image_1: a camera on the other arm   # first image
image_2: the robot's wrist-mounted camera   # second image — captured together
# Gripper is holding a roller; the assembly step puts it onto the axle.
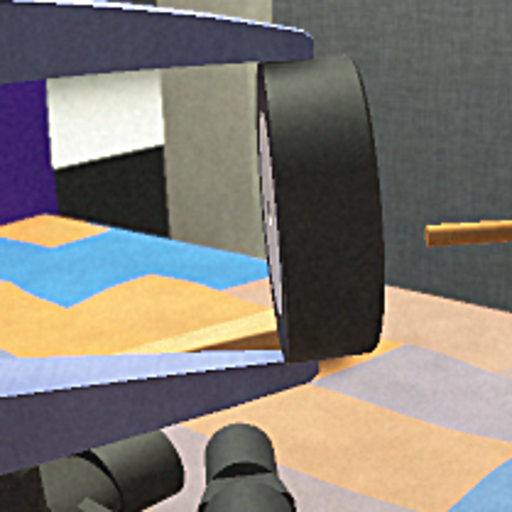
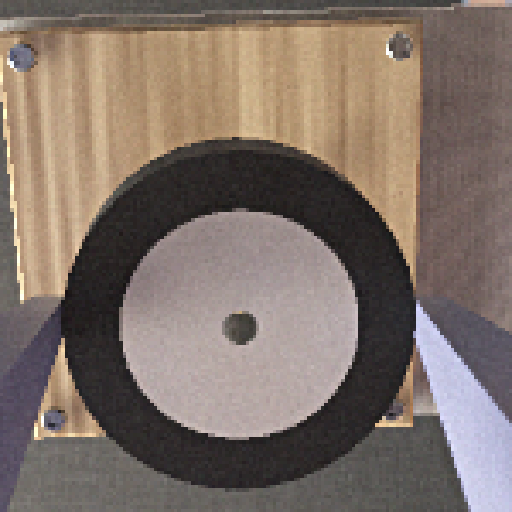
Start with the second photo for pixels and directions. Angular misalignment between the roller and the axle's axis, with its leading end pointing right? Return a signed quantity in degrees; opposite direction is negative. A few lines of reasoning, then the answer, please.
Leading end at (236, 299)
10 mm back along its center line: (238, 316)
If it were straight, that would be at (237, 318)
The difference has a component of 1.6 px right
At about 6.19 px/mm, that's 1.6 / 6.19 = 0.3 mm
Its tail end leans asin(0.3 / 10) = 2° that way, so its leading end points left
=> -2
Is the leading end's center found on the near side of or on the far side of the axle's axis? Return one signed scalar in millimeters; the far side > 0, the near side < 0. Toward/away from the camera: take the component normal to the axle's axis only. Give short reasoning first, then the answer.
The second photo: leading end at (236, 299), axle at (267, 254)
The first photo: leading end at (357, 203), axle at (427, 236)
Let g be the gap along the axis, d the offset away from the second photo's camera, and s the offset to the right in the second photo
s ≈ -6.4 mm
In the second photo it looks 6.6 mm out along the axis: 0.27 g + 0.96 d + 0.06 s = 6.6
In the first photo it looks 12.4 mm out along the axis: 0.98 g + 0.17 d + 0.03 s = 12.4
Solving: g = 12.2 mm, d = 3.8 mm
=> +3.8
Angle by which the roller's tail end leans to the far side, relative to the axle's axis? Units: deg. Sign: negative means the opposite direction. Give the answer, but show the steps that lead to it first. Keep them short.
If it were straight, the roller would be seen about 18° from end-on
It's seen about 16° from end-on
Its tail end leans 18 - 16 = 2° to the near side, so its leading end points to the far side
=> -2
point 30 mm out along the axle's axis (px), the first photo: (263, 249)
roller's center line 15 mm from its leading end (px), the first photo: (277, 212)
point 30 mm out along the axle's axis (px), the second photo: (276, 305)
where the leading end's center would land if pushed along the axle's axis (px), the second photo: (234, 279)
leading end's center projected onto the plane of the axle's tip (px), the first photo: (422, 199)
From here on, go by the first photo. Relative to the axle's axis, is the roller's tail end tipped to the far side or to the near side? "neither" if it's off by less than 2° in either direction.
neither
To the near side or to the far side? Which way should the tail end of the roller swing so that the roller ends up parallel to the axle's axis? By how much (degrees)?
far side, 1°
